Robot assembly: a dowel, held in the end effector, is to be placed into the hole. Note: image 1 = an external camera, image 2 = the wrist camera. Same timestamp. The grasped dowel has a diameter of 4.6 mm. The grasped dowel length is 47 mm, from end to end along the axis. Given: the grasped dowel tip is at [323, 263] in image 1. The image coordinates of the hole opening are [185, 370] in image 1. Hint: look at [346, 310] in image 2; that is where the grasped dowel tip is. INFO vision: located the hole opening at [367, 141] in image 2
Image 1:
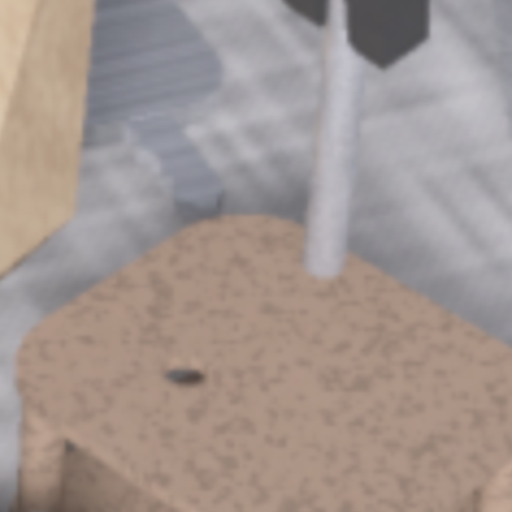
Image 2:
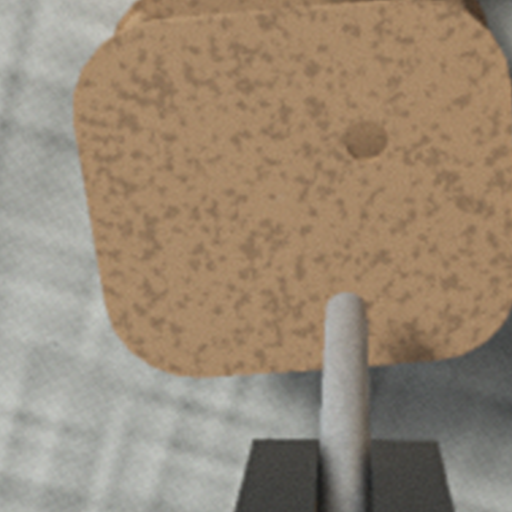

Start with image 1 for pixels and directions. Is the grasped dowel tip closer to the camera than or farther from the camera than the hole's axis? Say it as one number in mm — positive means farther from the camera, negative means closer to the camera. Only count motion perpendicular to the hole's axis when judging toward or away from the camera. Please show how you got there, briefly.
Image 1: tip at [323, 263], hole at [185, 370]
Image 2: tip at [346, 310], hole at [367, 141]
Let g be the gap along the axis, d the offset away from image 1's camera, and s the offset to the right in image 1
s ≈ 13.4 mm
In image 1 it looks 12.5 mm out along the axis: 0.76 g + 0.65 d - 0.01 s = 12.5
In image 2 it looks -2.9 mm across the axis (right is positive): 0.65 d - 0.76 s = -2.9
Solving: g = 7.0 mm, d = 11.2 mm
So: 11.2
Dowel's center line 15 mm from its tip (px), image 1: [335, 152]
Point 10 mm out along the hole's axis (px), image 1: [191, 298]
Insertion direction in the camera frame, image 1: [-0.09, 0.79, 0.61]
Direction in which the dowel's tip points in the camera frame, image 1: [-0.09, 0.79, 0.61]
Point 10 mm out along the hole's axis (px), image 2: [368, 170]
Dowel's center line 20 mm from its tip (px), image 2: [345, 398]
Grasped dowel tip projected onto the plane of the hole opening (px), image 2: [347, 285]
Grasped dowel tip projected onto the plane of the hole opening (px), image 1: [317, 314]
